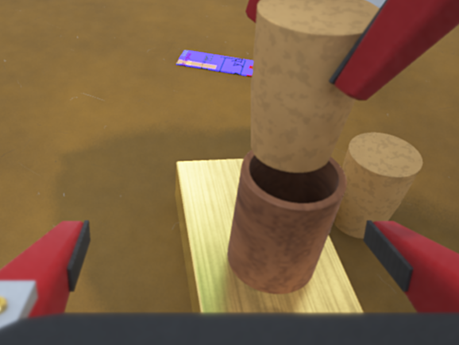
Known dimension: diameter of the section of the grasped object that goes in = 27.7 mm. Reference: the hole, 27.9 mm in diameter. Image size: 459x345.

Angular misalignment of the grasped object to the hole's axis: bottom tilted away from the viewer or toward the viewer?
Toward
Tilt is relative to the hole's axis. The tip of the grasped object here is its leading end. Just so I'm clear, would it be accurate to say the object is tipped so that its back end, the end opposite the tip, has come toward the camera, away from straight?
No
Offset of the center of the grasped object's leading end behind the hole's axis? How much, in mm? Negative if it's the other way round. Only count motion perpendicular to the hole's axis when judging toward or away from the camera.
-2.7
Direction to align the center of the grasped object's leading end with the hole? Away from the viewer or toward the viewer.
Away
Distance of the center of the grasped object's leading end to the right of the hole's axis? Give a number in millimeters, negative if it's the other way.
-2.7
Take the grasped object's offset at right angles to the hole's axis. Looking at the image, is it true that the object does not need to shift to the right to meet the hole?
No
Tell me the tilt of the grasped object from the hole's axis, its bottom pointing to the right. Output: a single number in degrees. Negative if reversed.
+2
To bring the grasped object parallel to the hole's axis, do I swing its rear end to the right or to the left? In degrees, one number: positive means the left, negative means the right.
-2
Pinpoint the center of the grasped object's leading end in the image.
(290, 147)
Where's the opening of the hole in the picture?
(293, 172)
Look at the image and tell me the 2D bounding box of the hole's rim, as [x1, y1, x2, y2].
[249, 144, 339, 203]
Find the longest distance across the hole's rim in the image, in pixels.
91 px
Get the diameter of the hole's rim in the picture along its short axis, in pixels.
56 px
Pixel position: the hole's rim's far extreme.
(299, 146)
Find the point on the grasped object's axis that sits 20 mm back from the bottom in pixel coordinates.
(303, 87)
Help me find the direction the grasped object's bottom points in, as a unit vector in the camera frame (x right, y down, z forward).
[0.00, 0.75, 0.66]
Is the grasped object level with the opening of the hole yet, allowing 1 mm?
No
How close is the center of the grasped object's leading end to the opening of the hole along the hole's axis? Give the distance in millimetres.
10.9 mm
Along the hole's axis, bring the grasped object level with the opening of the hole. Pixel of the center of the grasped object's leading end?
(283, 175)
